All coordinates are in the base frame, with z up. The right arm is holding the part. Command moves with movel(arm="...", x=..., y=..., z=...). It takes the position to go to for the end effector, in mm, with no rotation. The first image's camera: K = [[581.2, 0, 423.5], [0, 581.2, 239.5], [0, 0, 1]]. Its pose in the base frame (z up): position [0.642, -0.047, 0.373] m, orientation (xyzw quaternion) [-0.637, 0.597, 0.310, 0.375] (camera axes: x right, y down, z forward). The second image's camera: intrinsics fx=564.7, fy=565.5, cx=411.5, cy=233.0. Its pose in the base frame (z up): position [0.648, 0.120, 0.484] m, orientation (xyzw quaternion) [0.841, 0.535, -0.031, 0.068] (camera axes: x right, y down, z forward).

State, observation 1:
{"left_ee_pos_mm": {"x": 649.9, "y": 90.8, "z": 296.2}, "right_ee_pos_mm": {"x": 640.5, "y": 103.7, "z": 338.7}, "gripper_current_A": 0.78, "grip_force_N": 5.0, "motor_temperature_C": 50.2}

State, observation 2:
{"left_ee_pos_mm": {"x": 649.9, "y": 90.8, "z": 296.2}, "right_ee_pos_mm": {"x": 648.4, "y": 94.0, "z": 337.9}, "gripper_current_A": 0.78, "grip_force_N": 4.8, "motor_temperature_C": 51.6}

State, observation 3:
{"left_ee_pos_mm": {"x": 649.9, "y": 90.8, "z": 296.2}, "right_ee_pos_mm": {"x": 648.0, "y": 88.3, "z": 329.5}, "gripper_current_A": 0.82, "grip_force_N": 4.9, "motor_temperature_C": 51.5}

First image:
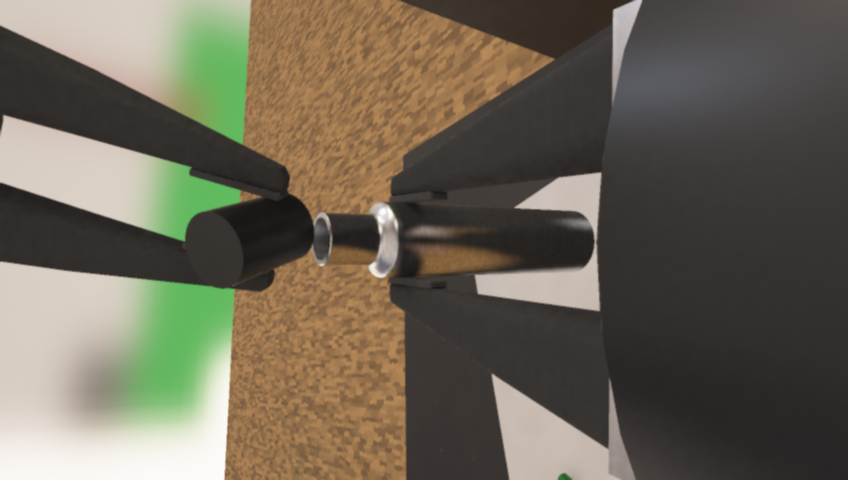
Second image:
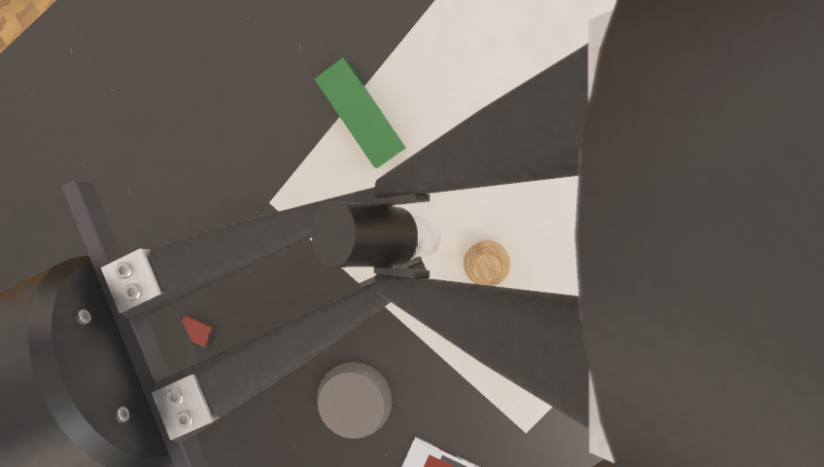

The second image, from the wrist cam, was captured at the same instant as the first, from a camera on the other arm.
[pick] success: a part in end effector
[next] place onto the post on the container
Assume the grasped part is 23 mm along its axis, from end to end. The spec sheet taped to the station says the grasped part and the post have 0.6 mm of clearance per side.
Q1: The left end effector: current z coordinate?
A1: 296.2 mm

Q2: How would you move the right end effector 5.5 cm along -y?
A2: movel(arm="right", x=648.0, y=33.3, z=329.5)

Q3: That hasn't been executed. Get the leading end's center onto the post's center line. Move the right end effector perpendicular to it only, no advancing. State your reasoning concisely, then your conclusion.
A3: Now at {"x": 648.0, "y": 88.3, "z": 329.5}
Move by {"x": -3.1, "y": -6.2, "z": -0.3}
x: 648.0 - 3.1 = 644.9
y: 88.3 - 6.2 = 82.1
z: 329.5 - 0.3 = 329.2
=> movel(arm="right", x=644.9, y=82.1, z=329.2)

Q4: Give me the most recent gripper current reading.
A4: 0.82 A
